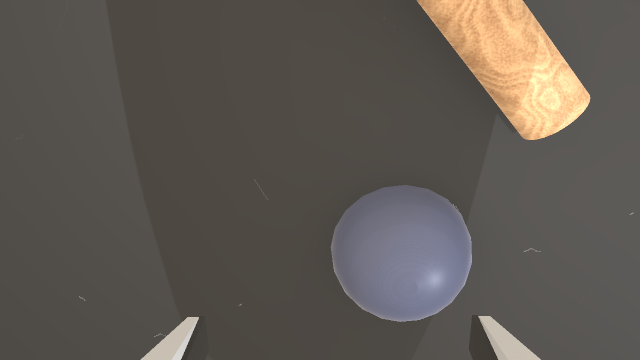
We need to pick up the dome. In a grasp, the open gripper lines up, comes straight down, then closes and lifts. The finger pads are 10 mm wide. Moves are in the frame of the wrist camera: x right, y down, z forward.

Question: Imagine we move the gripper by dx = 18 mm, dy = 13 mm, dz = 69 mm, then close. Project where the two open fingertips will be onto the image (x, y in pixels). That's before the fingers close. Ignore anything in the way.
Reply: (298, 310) and (461, 309)

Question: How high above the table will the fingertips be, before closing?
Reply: 26 mm

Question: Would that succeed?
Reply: No

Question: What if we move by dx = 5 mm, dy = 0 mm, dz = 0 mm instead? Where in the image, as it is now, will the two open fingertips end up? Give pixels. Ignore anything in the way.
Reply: (226, 332) and (489, 331)

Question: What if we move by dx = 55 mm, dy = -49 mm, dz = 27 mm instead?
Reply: (415, 136) and (630, 132)

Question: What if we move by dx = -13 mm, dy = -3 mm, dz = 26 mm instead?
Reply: (184, 293) and (397, 292)
